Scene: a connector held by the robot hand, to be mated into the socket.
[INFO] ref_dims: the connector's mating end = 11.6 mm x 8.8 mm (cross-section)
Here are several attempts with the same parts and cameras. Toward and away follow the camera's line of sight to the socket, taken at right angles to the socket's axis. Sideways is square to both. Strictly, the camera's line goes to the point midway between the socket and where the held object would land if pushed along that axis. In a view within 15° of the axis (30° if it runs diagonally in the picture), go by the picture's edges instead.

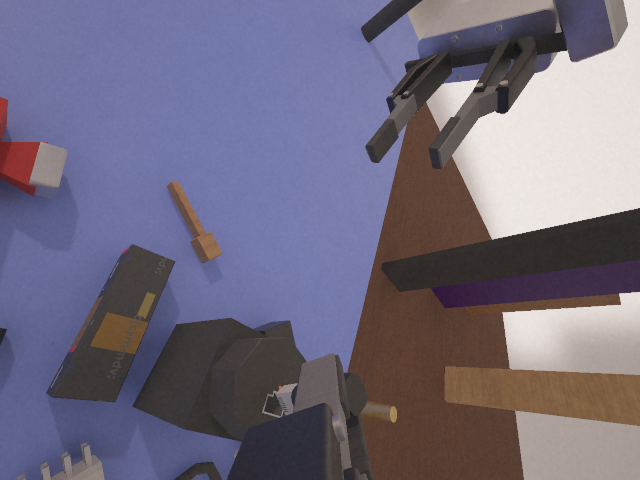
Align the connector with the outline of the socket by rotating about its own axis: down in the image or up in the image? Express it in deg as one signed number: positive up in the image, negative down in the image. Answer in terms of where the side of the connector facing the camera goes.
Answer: -41
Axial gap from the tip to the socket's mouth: 9.0 mm

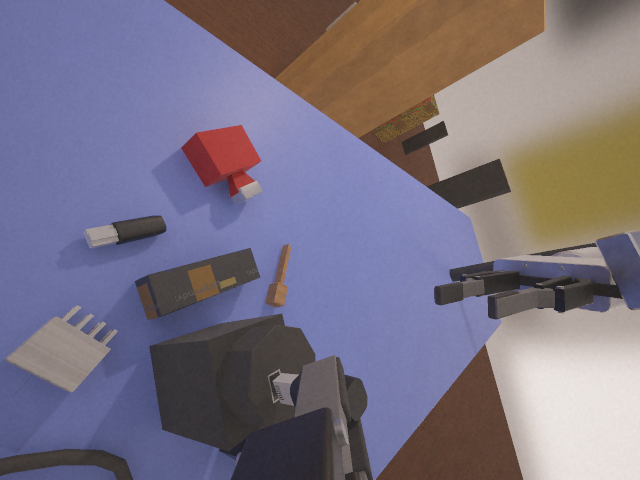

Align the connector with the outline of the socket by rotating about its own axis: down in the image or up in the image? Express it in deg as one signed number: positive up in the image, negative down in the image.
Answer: 11
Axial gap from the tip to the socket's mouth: 5.1 mm

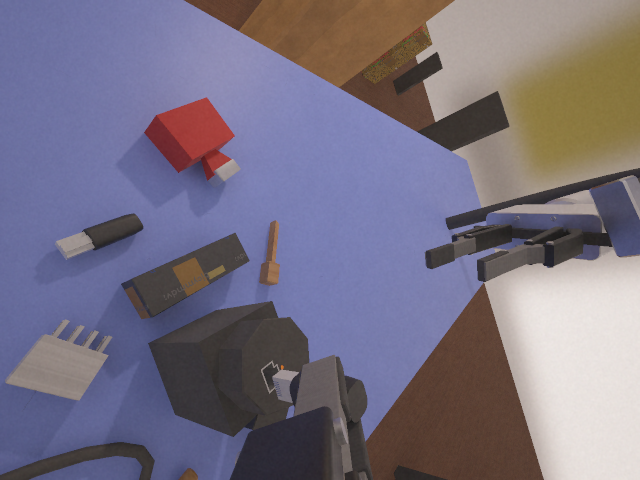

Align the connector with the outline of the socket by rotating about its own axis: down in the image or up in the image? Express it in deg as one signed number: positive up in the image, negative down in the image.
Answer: -2
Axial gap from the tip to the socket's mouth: 11.9 mm

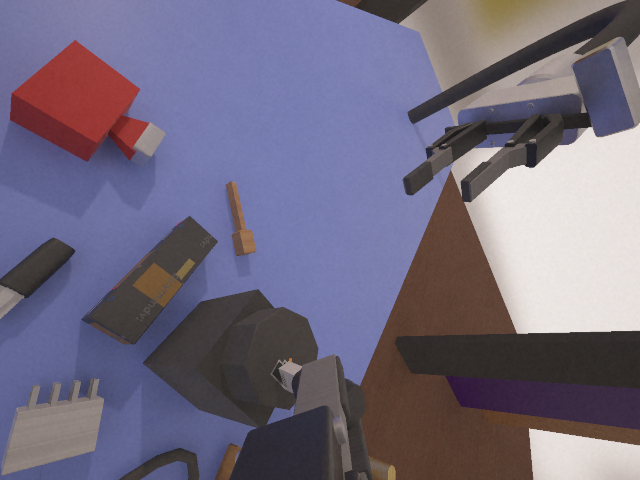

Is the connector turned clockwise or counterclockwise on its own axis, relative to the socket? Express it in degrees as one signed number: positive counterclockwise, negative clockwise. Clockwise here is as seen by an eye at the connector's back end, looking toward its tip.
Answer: -23
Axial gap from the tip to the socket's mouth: 3.3 mm

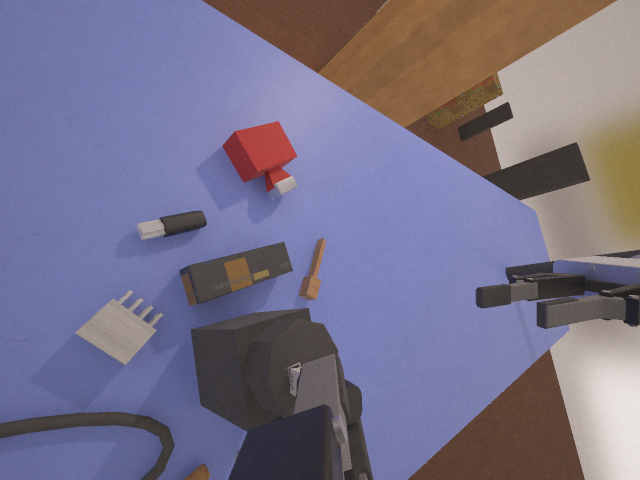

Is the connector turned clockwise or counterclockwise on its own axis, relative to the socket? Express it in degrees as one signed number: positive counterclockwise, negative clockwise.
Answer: -12
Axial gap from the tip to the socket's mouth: 2.1 mm

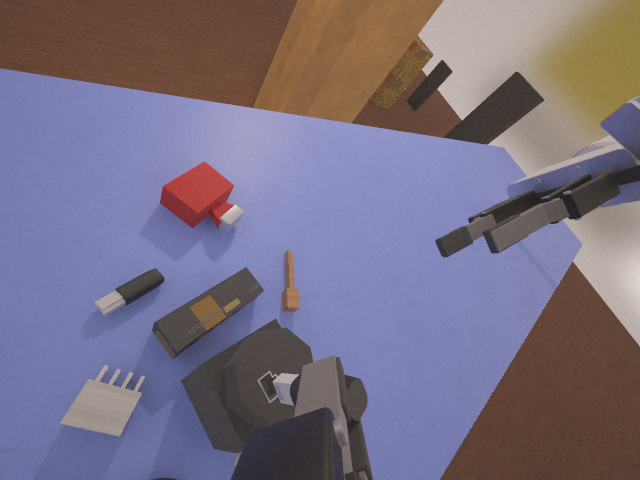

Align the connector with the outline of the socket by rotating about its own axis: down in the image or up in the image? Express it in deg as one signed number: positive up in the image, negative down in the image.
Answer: 1
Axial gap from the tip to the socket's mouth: 16.6 mm

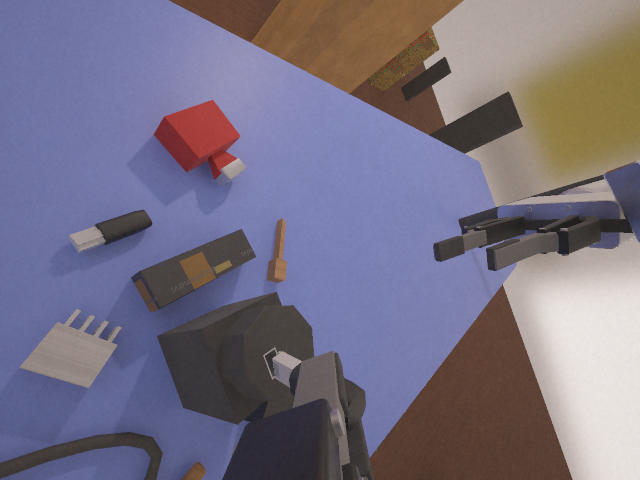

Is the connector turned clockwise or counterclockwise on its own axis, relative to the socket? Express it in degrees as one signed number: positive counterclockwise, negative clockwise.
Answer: 1
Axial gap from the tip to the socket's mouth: 10.0 mm
